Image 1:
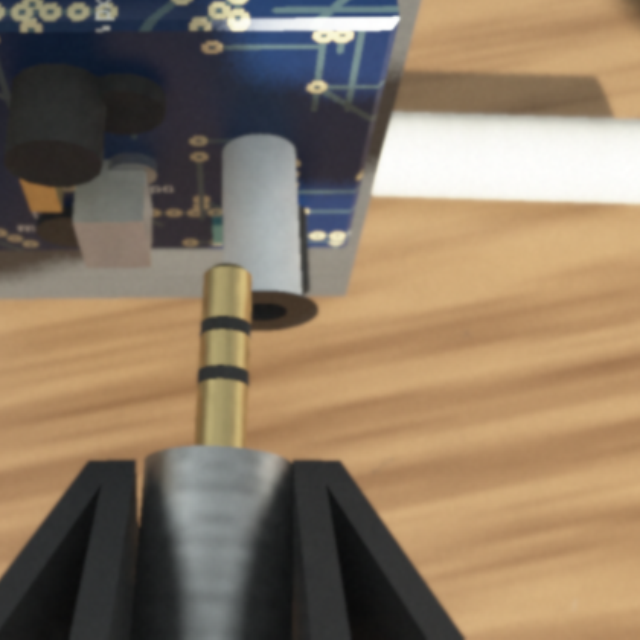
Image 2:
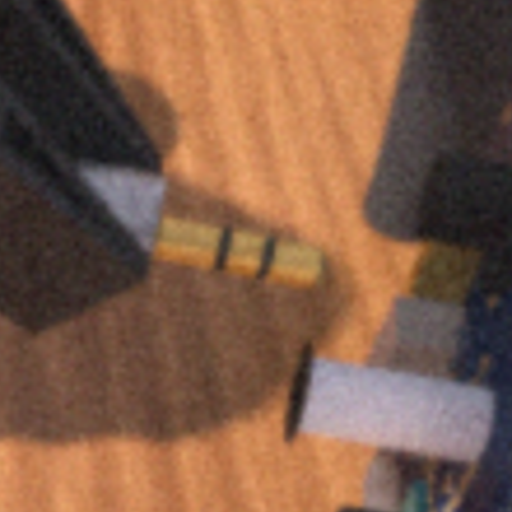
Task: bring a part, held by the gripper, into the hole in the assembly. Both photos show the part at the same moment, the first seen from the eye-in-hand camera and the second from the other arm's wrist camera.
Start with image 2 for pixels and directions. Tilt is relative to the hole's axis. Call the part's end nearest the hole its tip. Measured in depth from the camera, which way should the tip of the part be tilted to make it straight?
Away from the camera
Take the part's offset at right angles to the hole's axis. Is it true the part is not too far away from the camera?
Yes
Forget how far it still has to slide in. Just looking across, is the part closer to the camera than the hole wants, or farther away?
closer
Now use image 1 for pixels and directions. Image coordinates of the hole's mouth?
(263, 311)
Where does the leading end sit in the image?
(228, 269)
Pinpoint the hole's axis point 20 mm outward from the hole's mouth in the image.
(269, 567)
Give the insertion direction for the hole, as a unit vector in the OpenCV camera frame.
[-0.01, -0.88, 0.47]
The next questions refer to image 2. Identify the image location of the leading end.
(323, 269)
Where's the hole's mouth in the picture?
(298, 393)
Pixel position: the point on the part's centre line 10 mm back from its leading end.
(200, 245)
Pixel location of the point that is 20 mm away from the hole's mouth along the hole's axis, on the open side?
(66, 351)
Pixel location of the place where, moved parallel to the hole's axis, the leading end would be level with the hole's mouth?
(338, 272)
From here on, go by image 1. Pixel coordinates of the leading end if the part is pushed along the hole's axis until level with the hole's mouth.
(228, 254)
